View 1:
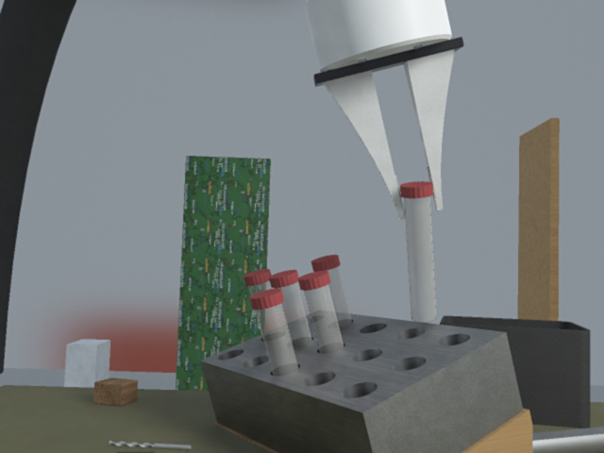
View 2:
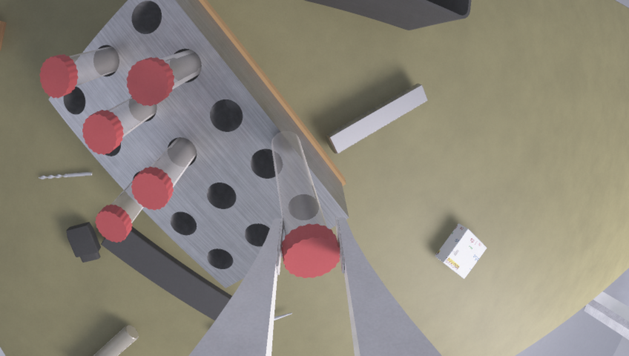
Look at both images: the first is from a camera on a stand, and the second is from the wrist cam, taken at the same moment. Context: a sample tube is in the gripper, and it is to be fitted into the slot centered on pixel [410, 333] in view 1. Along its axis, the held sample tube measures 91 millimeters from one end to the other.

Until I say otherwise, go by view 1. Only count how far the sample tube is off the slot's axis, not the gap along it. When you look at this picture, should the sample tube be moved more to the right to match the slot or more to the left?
left
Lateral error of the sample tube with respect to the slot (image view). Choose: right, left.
Right
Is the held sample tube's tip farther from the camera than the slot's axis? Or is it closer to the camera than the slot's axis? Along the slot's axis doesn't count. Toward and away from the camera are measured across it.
farther
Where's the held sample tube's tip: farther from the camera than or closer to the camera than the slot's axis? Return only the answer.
farther
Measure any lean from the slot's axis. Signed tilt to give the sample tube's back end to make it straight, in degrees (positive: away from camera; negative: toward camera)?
+5°
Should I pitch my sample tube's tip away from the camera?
No.
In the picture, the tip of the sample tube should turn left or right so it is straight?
right
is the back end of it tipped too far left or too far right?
right
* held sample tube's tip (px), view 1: (423, 318)
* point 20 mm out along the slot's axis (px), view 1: (403, 304)
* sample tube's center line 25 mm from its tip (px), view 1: (421, 283)
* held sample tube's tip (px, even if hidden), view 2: (285, 143)
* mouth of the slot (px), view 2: (266, 164)
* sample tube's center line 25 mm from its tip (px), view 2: (290, 164)
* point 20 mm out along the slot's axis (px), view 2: (262, 178)
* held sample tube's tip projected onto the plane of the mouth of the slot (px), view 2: (285, 141)
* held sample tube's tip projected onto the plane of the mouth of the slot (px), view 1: (424, 323)
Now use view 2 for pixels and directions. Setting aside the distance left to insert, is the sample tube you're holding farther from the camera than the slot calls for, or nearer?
Nearer
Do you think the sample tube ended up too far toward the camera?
Yes
